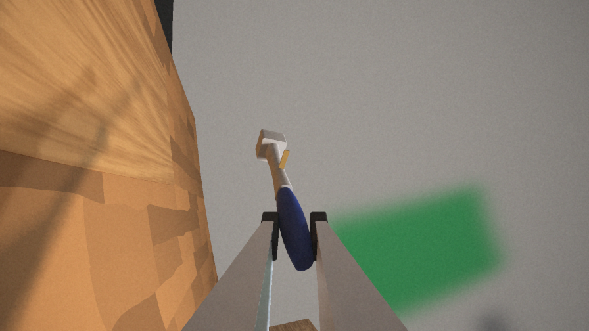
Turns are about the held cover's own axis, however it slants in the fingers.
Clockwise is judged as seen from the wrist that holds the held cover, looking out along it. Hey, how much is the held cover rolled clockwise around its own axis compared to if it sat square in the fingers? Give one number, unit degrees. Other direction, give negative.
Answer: +18

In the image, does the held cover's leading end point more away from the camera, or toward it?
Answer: Away
